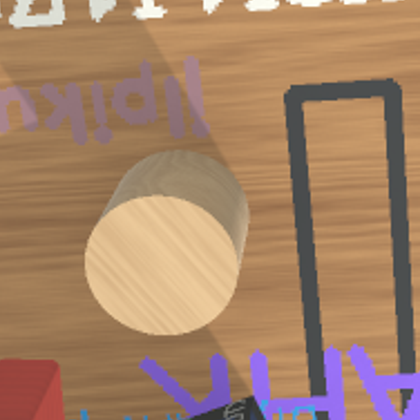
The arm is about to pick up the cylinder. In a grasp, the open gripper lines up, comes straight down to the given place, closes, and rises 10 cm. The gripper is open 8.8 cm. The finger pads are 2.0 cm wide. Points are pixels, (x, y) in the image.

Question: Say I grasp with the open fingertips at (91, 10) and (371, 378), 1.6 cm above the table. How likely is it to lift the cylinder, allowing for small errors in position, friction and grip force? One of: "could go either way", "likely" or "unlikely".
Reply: could go either way
